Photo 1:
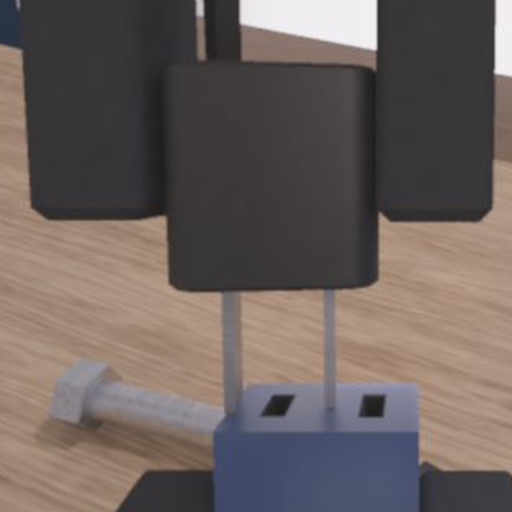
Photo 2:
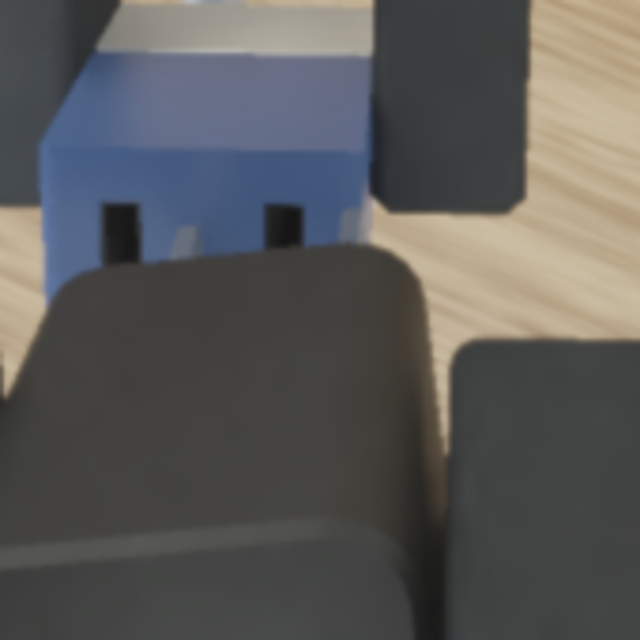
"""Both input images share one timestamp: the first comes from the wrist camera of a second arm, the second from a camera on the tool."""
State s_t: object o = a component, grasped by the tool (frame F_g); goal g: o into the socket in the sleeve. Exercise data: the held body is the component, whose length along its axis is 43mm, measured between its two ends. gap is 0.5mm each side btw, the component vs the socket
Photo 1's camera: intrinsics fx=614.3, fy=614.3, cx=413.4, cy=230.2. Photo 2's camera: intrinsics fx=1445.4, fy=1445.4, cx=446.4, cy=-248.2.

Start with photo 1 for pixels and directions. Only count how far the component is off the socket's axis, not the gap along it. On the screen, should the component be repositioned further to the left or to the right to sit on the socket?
It should be repositioned further to the right.
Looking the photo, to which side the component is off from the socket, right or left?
Left
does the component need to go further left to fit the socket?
no
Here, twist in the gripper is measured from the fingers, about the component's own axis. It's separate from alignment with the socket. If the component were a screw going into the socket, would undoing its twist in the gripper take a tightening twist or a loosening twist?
It would take a tightening twist of 7 degrees.
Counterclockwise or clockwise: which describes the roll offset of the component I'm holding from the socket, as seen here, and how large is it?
Counterclockwise, 7°.
